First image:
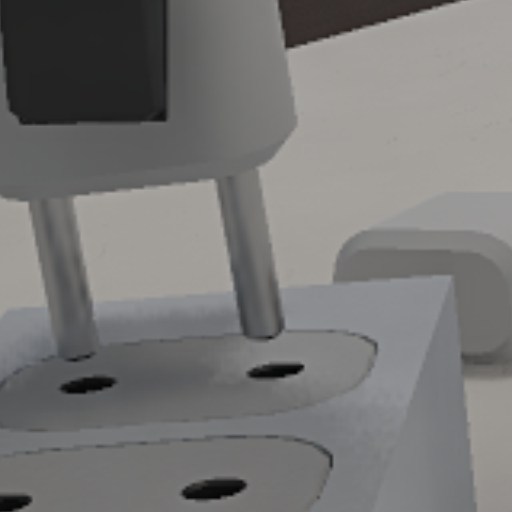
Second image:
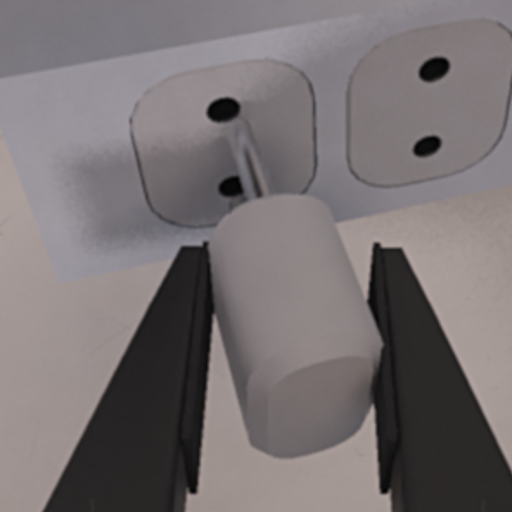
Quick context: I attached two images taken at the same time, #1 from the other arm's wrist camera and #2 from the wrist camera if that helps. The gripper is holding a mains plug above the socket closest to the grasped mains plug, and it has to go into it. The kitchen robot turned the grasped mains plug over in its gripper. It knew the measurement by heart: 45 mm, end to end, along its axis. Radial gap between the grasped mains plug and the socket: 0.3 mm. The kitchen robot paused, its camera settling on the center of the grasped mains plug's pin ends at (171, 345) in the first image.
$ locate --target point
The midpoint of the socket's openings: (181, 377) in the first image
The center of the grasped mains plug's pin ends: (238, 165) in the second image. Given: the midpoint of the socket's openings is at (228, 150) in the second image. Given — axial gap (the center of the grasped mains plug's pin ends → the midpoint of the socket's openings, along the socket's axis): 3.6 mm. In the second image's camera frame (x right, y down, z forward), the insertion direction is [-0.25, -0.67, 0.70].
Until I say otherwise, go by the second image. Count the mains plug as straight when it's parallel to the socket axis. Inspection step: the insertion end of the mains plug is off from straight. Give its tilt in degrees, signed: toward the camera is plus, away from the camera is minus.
3°

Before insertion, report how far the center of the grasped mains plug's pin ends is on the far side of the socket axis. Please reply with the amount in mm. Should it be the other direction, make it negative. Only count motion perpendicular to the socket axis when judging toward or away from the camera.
0

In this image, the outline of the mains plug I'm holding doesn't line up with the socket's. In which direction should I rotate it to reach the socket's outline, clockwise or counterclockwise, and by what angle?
Counterclockwise, 3°.

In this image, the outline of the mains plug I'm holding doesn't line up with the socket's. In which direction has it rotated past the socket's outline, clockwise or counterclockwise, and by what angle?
Clockwise, 3°.

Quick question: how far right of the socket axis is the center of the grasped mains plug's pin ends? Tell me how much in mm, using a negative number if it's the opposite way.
+1

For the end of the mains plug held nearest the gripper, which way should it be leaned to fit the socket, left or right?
left

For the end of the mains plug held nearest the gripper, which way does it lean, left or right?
right

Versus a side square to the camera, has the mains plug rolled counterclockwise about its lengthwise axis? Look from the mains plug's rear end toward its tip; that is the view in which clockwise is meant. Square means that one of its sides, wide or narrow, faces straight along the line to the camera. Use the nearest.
no
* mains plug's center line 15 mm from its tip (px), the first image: (145, 200)
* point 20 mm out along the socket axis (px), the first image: (158, 181)
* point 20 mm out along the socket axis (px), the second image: (251, 240)
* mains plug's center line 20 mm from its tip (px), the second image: (269, 261)
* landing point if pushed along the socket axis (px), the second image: (234, 150)
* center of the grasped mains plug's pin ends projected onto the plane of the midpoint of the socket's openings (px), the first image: (175, 381)

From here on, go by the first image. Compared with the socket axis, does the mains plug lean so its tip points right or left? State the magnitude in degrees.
3° right

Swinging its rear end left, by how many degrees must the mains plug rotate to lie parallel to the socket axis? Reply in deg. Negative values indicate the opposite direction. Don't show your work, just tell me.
-3
